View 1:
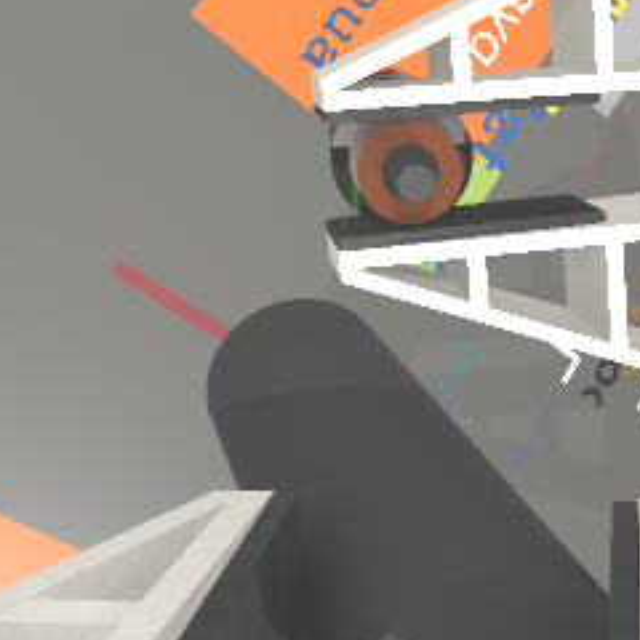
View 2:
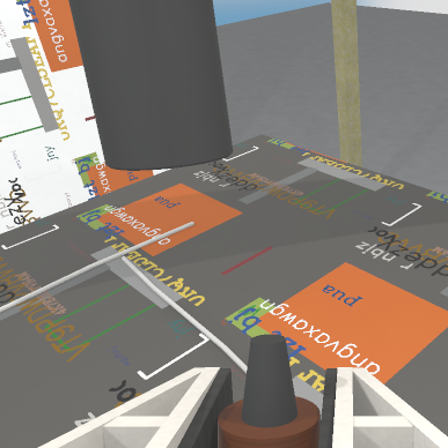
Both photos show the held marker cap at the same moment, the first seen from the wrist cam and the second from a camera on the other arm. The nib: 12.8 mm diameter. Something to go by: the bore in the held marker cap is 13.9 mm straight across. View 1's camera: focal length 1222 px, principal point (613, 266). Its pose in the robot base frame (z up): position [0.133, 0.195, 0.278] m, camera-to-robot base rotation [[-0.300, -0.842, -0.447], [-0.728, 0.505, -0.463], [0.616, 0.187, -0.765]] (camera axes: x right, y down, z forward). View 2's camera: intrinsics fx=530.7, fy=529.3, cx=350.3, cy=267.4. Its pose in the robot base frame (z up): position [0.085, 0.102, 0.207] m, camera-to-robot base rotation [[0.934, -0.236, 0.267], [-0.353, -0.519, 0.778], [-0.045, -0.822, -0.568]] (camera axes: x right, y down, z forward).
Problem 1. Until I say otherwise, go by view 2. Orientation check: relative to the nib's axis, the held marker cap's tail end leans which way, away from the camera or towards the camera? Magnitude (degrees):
11 degrees towards

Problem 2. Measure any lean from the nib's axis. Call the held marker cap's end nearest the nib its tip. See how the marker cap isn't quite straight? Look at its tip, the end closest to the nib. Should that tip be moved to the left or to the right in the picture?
Left

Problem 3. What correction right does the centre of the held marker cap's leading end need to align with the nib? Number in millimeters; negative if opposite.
10

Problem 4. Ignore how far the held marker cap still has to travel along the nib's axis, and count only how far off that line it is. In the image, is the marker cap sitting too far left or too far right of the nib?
Left

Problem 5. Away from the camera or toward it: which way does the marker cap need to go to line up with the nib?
toward

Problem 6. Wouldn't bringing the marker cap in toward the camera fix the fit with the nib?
Yes
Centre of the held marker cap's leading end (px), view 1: (299, 384)
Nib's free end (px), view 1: (416, 183)
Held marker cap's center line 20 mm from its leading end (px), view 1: (352, 470)
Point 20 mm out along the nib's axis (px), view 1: (431, 214)
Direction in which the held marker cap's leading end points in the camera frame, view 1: [-0.42, -0.23, 0.88]
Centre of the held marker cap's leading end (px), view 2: (171, 158)
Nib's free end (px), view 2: (268, 339)
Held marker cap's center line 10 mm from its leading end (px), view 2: (157, 76)
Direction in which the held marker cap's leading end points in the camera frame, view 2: [0.06, 0.93, 0.37]
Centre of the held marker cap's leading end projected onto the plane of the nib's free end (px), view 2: (179, 310)
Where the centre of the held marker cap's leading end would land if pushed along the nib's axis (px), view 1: (303, 327)

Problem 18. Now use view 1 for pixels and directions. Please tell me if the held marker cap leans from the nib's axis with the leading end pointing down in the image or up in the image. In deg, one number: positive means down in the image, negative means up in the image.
-3

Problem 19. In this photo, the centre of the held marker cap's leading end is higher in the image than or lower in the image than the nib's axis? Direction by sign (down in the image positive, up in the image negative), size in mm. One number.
15

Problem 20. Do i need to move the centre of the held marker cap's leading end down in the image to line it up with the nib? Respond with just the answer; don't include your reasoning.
No
